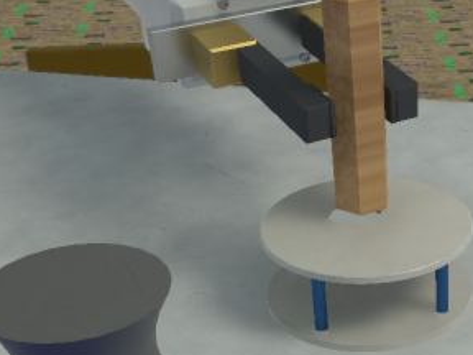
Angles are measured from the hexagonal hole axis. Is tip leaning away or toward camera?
away

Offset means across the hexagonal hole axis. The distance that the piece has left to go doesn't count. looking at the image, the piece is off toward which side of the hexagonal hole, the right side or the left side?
the right side

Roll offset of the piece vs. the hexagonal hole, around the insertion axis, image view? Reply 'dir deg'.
ccw 14
